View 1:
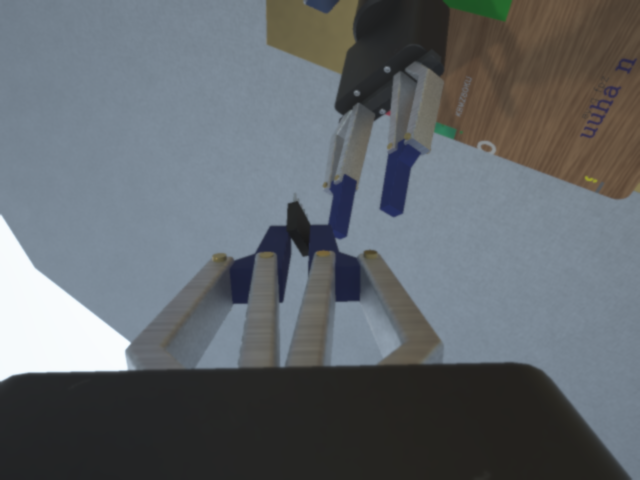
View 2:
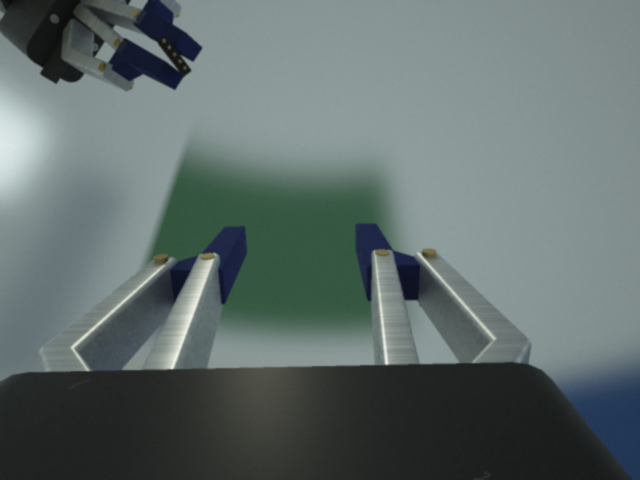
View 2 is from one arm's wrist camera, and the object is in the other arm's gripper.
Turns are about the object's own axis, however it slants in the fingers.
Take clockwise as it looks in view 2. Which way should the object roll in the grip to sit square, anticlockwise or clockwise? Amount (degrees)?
anticlockwise, 18°

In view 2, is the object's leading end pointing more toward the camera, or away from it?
toward

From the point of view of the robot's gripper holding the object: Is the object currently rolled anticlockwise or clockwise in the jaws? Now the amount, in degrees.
anticlockwise, 18°
